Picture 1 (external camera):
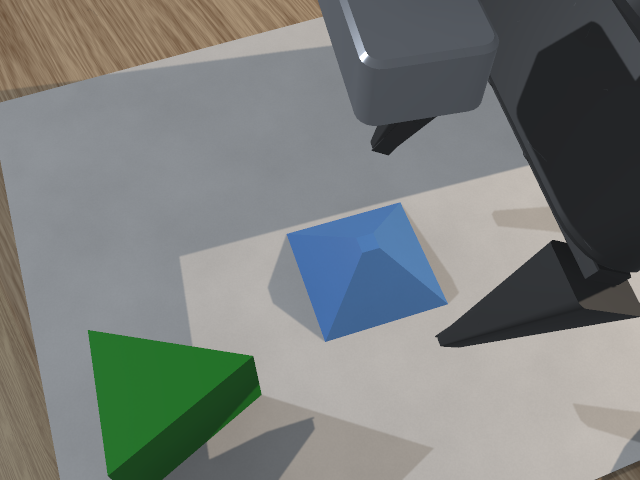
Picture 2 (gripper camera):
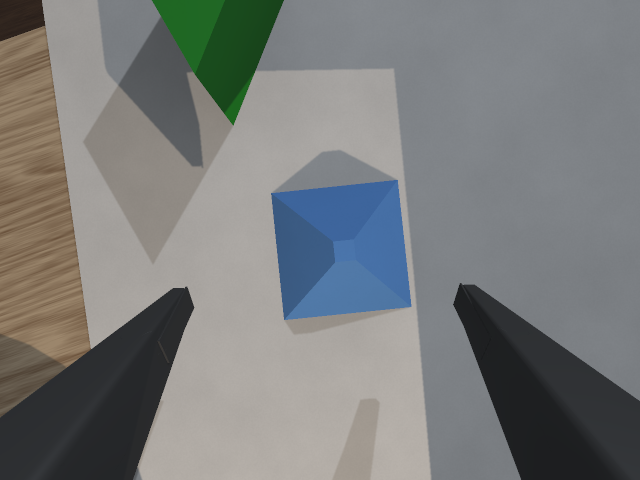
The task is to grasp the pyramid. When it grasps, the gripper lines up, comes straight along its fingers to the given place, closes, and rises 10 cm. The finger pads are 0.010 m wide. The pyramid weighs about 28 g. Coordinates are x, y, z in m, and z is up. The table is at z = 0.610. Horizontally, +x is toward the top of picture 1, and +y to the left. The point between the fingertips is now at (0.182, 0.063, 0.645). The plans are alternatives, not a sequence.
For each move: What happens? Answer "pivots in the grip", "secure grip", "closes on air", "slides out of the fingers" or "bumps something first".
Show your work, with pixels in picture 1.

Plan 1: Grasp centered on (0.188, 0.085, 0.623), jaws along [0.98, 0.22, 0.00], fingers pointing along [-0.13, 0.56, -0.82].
Open fingertips: (330, 172) and (380, 345)
Their height above the table: 0.013 m
Way in: clear.
The fingers overlap it by 0.014 m from their tips.
They meet a corner or a slope.
That's too steep for friction to hold.
Answer: slides out of the fingers

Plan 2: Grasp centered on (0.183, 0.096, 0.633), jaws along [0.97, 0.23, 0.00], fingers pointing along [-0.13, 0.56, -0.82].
Open fingertips: (307, 167) and (357, 345)
Their height above the table: 0.023 m
Way in: clear.
Between the pads: nothing. They close 0.003 m to the side of it.
Answer: closes on air
